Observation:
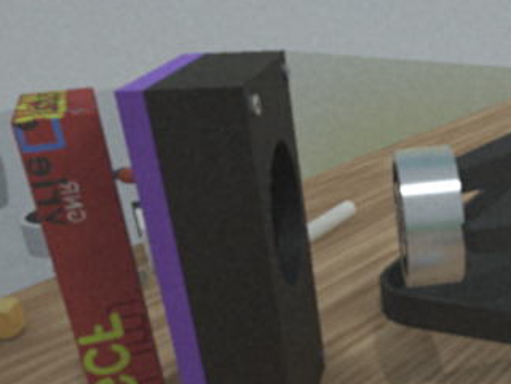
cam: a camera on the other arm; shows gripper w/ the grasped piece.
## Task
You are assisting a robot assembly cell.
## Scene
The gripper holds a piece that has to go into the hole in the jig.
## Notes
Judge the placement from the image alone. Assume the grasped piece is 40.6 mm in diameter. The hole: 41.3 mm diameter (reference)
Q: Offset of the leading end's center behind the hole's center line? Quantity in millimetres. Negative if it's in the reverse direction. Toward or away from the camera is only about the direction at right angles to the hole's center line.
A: 9.7

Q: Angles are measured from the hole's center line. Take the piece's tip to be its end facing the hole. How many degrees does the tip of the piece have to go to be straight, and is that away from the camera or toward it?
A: 8°, away from the camera

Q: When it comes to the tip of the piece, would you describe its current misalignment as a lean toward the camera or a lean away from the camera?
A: Toward

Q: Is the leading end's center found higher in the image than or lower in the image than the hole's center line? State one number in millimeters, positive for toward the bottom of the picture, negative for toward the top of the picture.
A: 2.9

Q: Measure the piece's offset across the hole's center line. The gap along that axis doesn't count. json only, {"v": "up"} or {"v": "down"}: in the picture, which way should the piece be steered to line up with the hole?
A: {"v": "up"}

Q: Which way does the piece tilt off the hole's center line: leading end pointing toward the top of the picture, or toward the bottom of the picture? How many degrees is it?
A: Down, 3°
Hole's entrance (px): [287, 214]
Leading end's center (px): [400, 219]
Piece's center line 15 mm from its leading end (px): [449, 214]
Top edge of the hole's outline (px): [282, 140]
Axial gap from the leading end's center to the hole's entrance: 31.4 mm
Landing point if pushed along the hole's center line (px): [294, 224]
